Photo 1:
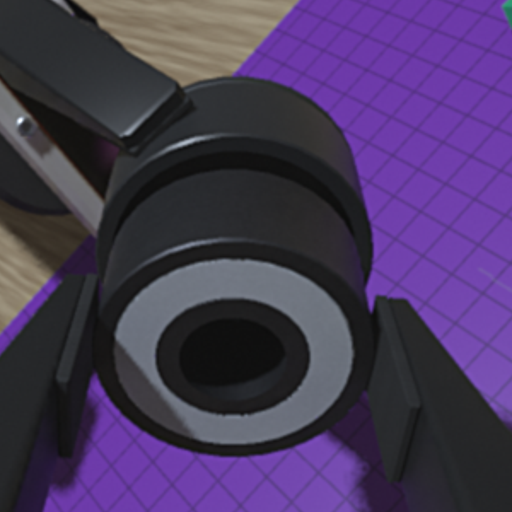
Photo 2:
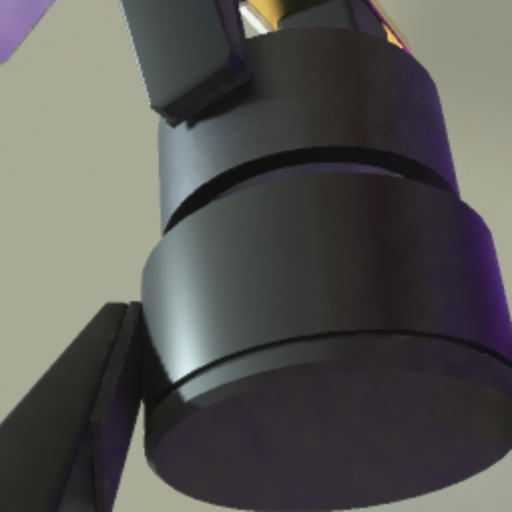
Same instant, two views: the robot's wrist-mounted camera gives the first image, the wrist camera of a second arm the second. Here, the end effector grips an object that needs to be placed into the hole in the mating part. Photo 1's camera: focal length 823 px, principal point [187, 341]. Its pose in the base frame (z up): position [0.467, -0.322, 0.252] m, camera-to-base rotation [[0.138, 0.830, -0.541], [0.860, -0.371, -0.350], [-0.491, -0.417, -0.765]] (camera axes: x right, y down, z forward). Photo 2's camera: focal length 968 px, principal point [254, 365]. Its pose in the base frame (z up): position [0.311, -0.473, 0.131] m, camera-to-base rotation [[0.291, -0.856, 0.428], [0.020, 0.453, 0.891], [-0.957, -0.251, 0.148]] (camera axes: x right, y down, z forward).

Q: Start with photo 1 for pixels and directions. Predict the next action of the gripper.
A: It's lined up and straight, so guide it straight in.
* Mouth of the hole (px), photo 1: [233, 264]
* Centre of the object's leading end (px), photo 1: [233, 283]
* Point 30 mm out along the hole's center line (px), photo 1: [232, 378]
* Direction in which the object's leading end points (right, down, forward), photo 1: [0.05, -0.62, 0.78]
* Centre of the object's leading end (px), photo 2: [312, 244]
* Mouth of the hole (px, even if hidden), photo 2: [316, 281]
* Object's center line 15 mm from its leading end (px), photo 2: [302, 159]
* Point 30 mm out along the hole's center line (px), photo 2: [296, 112]
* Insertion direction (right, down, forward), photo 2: [0.07, 0.89, -0.45]
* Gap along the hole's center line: 6.0 mm
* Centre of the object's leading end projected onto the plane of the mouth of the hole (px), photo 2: [316, 281]
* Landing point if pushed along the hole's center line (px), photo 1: [233, 264]
